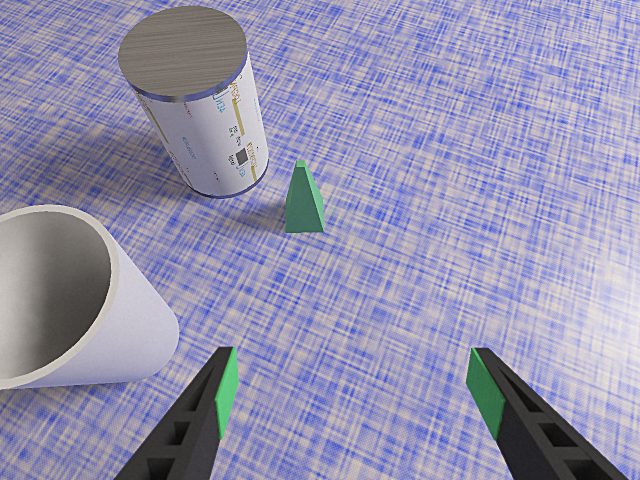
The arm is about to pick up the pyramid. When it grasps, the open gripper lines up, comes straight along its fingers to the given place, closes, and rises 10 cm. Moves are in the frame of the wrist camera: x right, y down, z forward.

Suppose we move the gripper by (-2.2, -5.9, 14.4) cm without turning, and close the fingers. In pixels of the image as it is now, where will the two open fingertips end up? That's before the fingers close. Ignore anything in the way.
(249, 210) and (355, 210)

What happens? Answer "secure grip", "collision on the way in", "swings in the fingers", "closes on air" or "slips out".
closes on air
